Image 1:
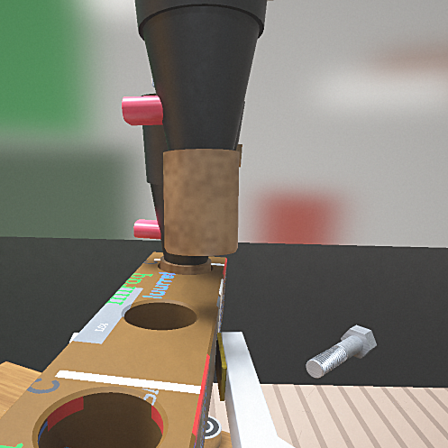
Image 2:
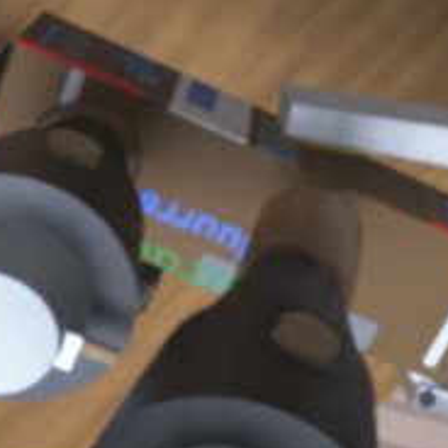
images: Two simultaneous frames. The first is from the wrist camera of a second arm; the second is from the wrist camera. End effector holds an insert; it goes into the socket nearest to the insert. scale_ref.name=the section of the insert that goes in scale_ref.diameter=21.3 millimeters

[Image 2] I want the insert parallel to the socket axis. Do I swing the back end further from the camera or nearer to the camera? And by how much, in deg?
1° nearer

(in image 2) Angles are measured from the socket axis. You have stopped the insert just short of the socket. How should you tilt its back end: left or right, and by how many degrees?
Right, 7°

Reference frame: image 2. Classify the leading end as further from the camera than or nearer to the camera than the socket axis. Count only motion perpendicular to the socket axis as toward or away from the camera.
Nearer

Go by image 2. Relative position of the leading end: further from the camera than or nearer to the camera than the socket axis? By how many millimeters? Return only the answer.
11.7 mm nearer
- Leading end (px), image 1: (201, 250)
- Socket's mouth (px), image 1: (160, 313)
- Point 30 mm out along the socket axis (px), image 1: (163, 212)
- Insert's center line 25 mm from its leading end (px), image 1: (201, 163)
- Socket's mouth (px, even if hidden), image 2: (308, 248)
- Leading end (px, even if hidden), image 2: (309, 234)
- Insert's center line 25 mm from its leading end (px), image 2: (292, 292)
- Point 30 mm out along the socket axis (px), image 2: (309, 313)
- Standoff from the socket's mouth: 18.7 mm
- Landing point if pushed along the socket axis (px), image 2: (309, 198)
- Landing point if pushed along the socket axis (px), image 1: (198, 310)
